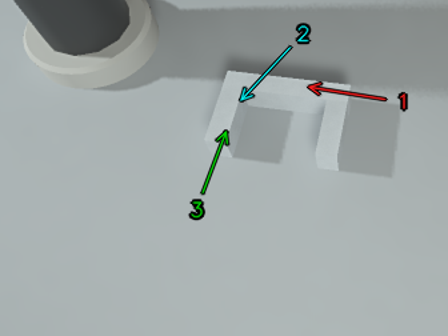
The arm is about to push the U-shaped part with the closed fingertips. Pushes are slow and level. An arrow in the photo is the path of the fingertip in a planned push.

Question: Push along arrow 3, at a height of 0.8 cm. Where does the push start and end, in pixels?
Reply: From [202, 192] to [226, 132]

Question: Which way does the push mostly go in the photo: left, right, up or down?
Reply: up

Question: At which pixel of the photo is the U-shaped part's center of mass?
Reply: [284, 111]

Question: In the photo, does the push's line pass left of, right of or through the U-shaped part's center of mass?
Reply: Left of it

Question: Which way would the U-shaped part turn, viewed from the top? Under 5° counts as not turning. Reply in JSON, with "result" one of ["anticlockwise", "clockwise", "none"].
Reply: {"result": "clockwise"}
